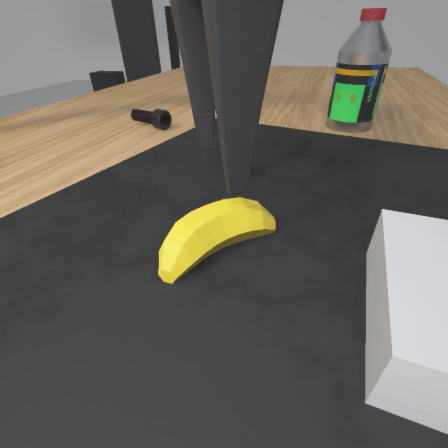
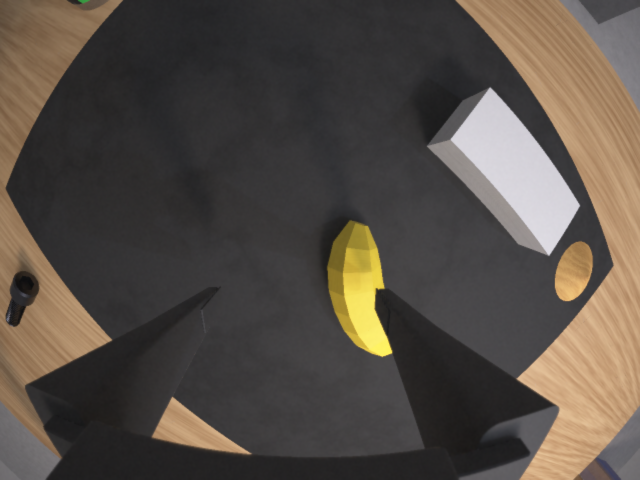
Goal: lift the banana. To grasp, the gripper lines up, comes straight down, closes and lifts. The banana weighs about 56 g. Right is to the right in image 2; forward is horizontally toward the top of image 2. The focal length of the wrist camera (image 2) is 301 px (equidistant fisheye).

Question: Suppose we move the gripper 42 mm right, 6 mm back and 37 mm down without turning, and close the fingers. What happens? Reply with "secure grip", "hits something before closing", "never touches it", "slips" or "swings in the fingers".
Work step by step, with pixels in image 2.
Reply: Open fingertips: [301, 285] and [423, 283]
Their height above the table: 8 mm
Way in: clear.
The fingers overlap it by 22 mm from their tips.
Width at the pads: 36 mm
Once gripped, the pads press on it head-on.
Weight: about 56 g
Center of mass: [364, 300], 11 mm horizontally from the middle of where it's gripped
The pads can hold that.
Answer: secure grip

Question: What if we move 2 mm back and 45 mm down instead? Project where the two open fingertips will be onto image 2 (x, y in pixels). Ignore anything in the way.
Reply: [241, 275] and [362, 276]

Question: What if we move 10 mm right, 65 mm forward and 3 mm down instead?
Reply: [235, 175] and [397, 176]
